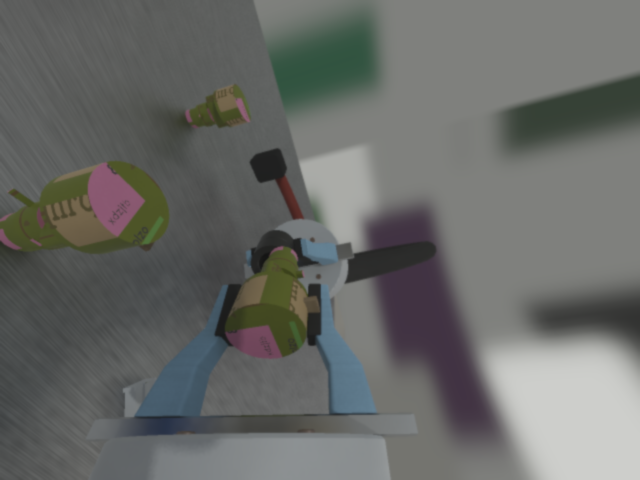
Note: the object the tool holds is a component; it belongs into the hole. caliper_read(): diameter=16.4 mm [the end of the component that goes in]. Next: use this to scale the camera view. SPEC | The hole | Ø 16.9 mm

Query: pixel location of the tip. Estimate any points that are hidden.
(283, 257)
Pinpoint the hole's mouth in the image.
(272, 264)
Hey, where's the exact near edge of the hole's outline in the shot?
(274, 253)
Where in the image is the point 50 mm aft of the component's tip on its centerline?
(267, 326)
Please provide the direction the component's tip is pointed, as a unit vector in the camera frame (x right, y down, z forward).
[-0.02, -0.48, 0.88]
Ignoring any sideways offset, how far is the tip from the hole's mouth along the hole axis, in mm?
9.6 mm
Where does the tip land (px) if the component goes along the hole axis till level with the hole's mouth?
(285, 250)
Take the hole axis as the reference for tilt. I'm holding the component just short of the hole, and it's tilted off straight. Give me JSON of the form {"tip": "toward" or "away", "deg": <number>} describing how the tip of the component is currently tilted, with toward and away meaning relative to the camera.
{"tip": "toward", "deg": 6}
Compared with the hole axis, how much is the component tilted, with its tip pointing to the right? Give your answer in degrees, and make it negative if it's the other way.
0
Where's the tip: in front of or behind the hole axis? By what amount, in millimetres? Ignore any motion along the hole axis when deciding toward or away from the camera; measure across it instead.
in front, 12.0 mm
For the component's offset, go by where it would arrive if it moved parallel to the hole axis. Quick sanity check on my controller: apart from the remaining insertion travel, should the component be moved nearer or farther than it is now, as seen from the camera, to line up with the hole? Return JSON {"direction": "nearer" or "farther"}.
{"direction": "farther"}
